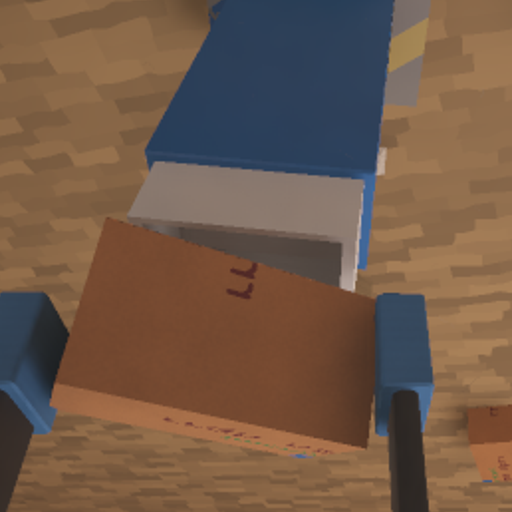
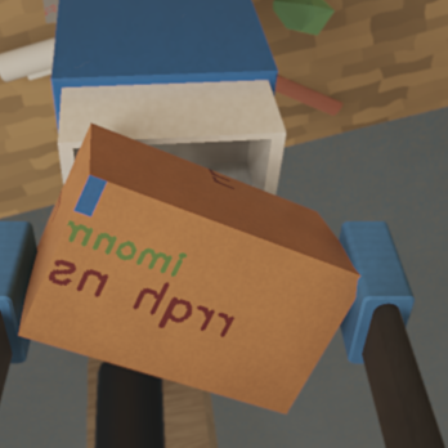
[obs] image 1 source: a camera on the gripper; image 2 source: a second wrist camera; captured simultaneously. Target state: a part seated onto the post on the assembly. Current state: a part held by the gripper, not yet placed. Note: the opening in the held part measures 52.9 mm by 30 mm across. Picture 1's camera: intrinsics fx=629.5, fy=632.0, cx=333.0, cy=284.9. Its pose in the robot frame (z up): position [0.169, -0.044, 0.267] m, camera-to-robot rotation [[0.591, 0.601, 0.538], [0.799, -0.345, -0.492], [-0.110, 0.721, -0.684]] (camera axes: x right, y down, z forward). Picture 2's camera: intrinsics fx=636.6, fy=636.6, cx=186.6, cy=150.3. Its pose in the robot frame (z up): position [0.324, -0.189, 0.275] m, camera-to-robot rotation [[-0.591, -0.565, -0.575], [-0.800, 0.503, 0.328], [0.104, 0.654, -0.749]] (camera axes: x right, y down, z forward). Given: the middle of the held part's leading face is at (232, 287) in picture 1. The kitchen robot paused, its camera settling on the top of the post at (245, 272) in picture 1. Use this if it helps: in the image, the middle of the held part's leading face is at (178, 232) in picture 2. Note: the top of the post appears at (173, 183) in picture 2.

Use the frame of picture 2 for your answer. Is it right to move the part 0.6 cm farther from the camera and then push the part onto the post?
No. That move goes the wrong way. Tilt the part's rear end 4 deg left and 21 deg farther from the camera, pivoting on its leading end. Twist it 26 deg counterclockwise, as seen from its rear end. Shift the part 0.6 cm closer to the camera. Then slide it straight on.
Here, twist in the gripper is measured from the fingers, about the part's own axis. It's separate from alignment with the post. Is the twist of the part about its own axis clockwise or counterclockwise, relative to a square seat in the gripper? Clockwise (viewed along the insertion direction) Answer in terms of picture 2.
Clockwise
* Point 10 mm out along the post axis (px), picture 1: (236, 304)
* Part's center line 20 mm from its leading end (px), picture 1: (212, 376)
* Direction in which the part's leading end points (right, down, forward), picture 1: [0.14, -0.92, 0.37]
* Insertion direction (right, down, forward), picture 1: [0.11, -0.72, 0.68]
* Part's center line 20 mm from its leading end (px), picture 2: (189, 277)
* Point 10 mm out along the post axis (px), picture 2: (177, 213)
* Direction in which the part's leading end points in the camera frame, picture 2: [-0.13, -0.34, 0.93]
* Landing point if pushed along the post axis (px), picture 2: (174, 200)
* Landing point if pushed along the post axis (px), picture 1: (242, 254)
